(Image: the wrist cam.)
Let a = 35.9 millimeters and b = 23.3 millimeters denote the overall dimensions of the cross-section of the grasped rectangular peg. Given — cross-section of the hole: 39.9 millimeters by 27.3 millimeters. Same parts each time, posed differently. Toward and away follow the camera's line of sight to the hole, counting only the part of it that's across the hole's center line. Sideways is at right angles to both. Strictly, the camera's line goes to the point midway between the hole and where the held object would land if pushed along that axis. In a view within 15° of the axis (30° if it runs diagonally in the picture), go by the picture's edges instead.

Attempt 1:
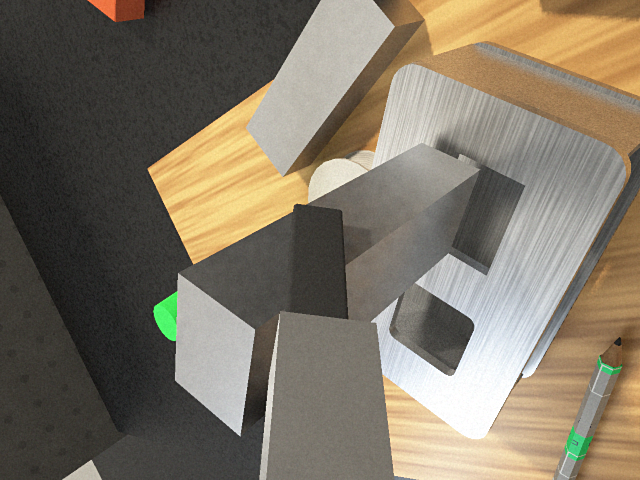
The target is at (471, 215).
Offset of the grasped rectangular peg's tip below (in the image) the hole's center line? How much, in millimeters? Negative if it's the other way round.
-12
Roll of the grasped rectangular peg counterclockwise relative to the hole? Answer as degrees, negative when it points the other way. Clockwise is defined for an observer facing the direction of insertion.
0
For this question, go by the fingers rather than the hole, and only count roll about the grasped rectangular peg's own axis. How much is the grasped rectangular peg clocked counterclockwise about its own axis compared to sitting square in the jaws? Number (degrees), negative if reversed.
0
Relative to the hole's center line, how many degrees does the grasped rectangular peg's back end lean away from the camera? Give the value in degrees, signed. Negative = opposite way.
-3
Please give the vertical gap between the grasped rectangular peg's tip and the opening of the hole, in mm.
5 mm

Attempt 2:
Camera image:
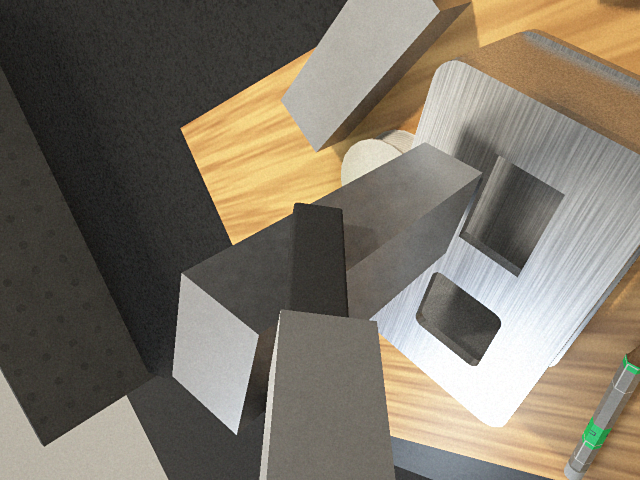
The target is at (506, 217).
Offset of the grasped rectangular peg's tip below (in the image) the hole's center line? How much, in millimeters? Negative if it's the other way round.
-20
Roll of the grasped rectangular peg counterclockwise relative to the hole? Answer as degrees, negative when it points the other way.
+1
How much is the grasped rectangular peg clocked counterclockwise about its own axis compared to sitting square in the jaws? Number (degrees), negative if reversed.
-4
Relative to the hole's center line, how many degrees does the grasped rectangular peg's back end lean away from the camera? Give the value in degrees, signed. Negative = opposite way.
-9
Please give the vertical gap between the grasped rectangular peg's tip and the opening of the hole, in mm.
12 mm
